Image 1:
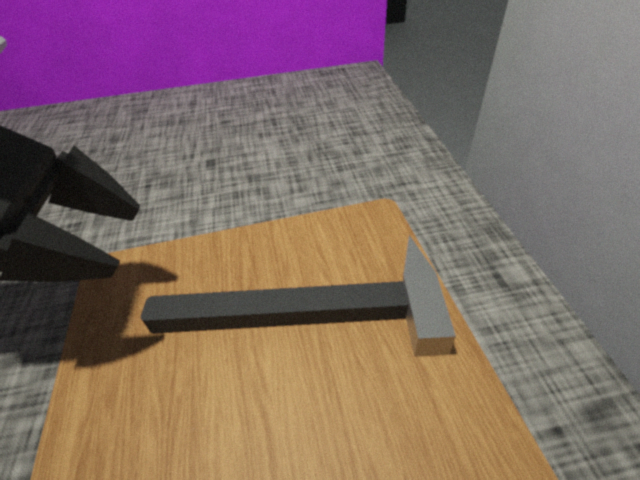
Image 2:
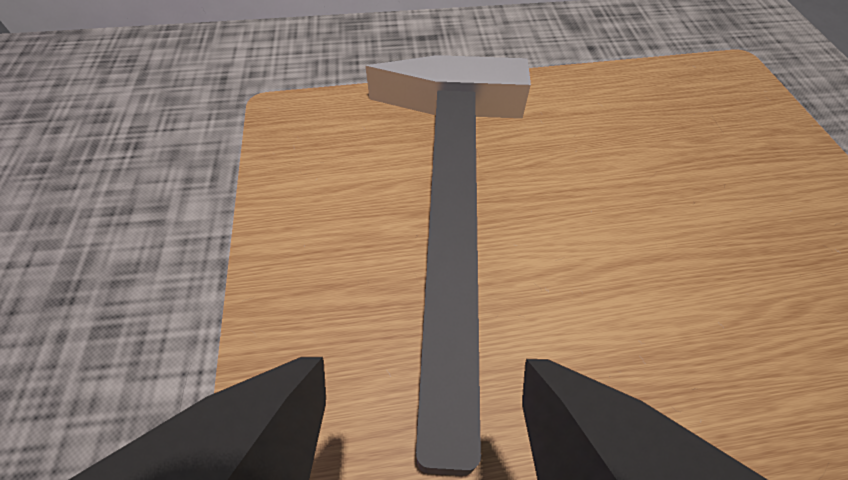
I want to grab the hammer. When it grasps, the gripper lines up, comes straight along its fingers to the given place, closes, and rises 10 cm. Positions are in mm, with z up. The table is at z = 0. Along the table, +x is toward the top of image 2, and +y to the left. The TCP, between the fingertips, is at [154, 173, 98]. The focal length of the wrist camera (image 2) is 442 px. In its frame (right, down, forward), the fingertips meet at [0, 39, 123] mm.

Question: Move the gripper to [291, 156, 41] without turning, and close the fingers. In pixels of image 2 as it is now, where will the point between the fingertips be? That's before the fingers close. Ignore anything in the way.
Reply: [453, 160]

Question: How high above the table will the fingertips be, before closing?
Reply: 41 mm

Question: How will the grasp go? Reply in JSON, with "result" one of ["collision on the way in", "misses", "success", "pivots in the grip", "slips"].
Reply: {"result": "misses"}

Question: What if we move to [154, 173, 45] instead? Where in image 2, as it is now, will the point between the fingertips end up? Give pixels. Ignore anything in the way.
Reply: [423, 420]

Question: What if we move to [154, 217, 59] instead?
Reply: [297, 411]

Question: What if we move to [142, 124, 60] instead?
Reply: [568, 448]

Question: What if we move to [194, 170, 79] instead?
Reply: [430, 282]
